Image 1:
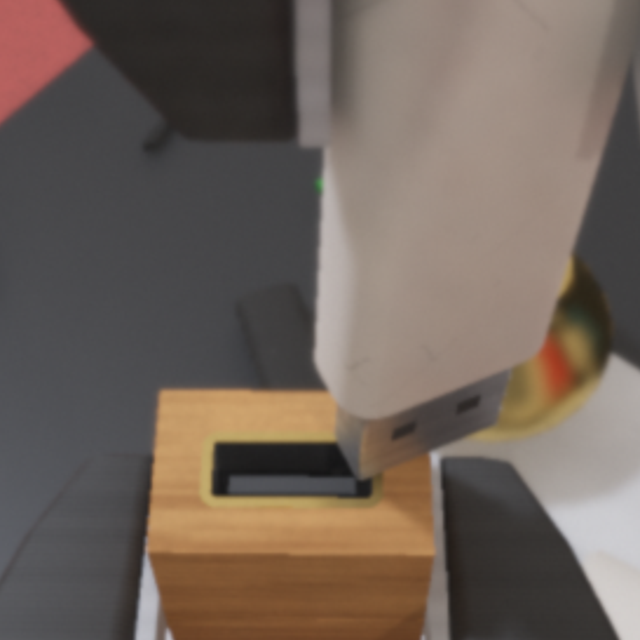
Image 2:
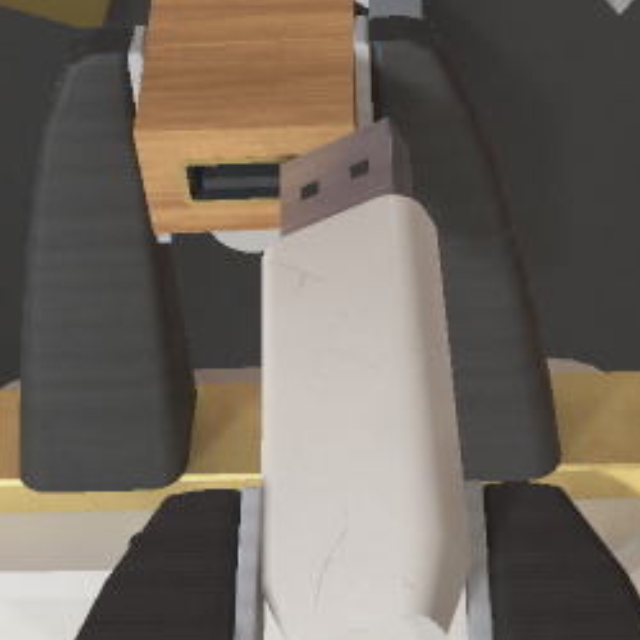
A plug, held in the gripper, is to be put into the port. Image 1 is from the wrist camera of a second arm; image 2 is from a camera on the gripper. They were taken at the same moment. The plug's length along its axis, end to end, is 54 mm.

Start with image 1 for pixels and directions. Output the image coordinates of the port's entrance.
x=292, y=469
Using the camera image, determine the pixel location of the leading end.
x=415, y=430
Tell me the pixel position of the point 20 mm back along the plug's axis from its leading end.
x=441, y=282
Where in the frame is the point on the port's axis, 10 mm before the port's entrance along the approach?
x=288, y=404
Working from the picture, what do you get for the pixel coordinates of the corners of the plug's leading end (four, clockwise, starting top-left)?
x=332, y=434, x=470, y=379, x=497, y=425, x=358, y=483
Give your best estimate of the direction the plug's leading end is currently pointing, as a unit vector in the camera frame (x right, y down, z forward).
[-0.01, 0.55, 0.83]
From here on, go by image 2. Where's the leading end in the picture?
x=343, y=154
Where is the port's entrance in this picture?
x=249, y=180
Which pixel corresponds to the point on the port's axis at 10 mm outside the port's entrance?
x=245, y=253
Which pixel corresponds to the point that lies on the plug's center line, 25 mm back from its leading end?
x=353, y=350
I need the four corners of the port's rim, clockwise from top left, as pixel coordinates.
x=185, y=165, x=310, y=160, x=313, y=196, x=191, y=200
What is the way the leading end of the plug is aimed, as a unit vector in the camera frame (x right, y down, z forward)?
[-0.02, -0.76, 0.65]
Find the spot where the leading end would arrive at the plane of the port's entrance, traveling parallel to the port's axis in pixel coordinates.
x=343, y=152
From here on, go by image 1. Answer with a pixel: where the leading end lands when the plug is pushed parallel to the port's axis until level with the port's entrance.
x=415, y=432
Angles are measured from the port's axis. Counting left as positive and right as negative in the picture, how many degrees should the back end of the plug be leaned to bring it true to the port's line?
2.1°
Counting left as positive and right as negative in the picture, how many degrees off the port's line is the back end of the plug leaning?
-2.1°
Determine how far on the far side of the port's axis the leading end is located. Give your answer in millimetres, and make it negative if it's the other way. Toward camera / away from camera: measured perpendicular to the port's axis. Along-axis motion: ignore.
3.5
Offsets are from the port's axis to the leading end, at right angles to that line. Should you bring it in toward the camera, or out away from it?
In toward the camera
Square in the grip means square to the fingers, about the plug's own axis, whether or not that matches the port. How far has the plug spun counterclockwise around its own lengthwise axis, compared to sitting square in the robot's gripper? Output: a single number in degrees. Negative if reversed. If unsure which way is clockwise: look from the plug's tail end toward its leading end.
25.6
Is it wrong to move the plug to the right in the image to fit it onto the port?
Yes
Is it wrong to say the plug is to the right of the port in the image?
No
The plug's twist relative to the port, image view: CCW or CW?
CCW
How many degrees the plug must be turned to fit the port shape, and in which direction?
25.6° clockwise
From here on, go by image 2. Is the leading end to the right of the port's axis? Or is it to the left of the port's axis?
Right
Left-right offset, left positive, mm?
-9.1 mm
